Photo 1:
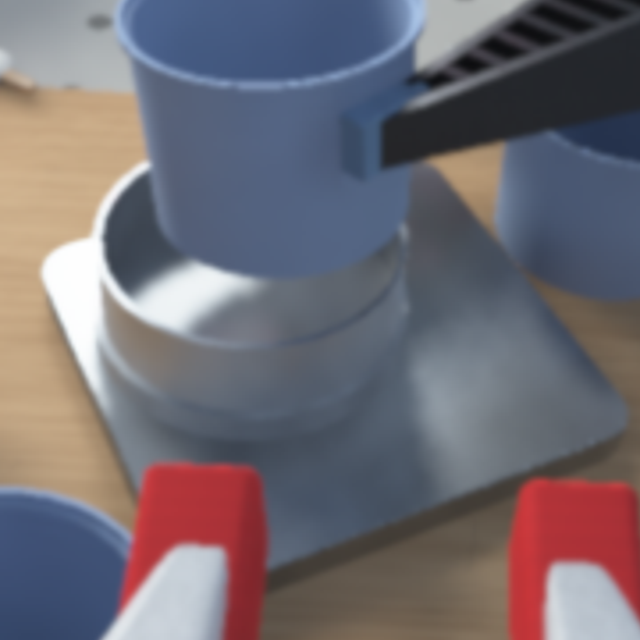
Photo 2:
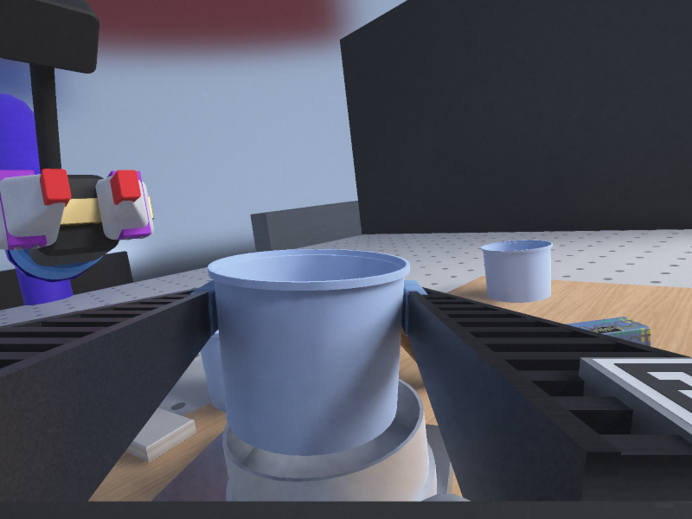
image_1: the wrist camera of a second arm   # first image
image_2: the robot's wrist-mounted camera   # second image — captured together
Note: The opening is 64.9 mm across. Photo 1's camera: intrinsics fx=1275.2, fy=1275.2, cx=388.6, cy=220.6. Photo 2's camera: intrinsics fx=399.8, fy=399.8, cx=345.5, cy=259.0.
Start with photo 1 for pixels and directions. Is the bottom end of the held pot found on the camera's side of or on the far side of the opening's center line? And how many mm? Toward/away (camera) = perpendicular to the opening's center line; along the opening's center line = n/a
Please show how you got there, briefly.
Photo 1: lower end at (283, 199), opening at (252, 232)
Photo 2: lower end at (312, 402), opening at (323, 411)
Let g be the gap along the axis, d the offset away from photo 1's camera, and s the offset to the right in photo 1
s ≈ 6.5 mm
In photo 1 it looks 7.2 mm out along the axis: 0.73 g + 0.68 d - 0.01 s = 7.2
In photo 2 it looks 3.4 mm out along the axis: 0.87 g - 0.37 d - 0.31 s = 3.4
Solving: g = 7.4 mm, d = 2.7 mm
Final answer: 2.7 mm to the far side
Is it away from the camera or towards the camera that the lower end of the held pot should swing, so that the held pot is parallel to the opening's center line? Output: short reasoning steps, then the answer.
Lower end at (283, 199)
30 mm back along its center line: (276, 79)
If it were straight, that would be at (287, 86)
The difference has a component of 8.0 px away from the camera
At about 2.95 px/mm, that's 8.0 / 2.95 = 2.7 mm
Its upper end leans asin(2.7 / 30) = 5° that way, so its lower end points towards the camera
Final answer: Away
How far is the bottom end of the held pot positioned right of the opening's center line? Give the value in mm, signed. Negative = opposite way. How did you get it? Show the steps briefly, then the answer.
Lower end at (283, 199), opening at (252, 232)
Gap along the axis ≈ 7.3 mm
Pushed straight in, it lands at (282, 224)
Its miss has a component of 29.7 px right
Scale that way ≈ 4.61 px/mm
Offset = 29.7 / 4.61 = 6.4 mm
Final answer: 6.4
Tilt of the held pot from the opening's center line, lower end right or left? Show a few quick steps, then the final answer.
Lower end at (283, 199)
30 mm back along its center line: (276, 79)
If it were straight, that would be at (287, 86)
The difference has a component of 11.8 px left
At about 5.01 px/mm, that's 11.8 / 5.01 = 2.4 mm
Its upper end leans asin(2.4 / 30) = 5° that way, so its lower end points right
Final answer: Right
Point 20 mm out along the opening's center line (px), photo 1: (253, 161)
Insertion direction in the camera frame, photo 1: [-0.08, 0.74, 0.67]
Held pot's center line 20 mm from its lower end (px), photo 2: (312, 343)
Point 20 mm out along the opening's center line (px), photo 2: (316, 356)
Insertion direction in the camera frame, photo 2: [0.12, 0.98, 0.15]
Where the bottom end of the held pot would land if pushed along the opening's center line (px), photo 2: (315, 423)
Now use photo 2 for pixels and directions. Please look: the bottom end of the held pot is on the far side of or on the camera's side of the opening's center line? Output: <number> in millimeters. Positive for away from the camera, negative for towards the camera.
-6.3
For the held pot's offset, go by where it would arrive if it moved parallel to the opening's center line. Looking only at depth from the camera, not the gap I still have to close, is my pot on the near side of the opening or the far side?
It's on the near side.
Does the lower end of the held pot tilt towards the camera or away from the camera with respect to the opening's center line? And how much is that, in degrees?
1 degree away
